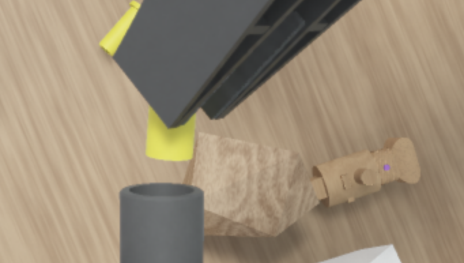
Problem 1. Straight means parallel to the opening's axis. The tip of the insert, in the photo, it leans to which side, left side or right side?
left
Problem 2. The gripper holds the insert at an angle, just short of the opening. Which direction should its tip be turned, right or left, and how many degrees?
Right, 4 degrees
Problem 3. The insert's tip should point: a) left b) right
b
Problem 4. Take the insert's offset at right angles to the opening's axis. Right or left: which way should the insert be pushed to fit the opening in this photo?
It should be pushed to the left.
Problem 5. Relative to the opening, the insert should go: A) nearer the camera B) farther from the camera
A
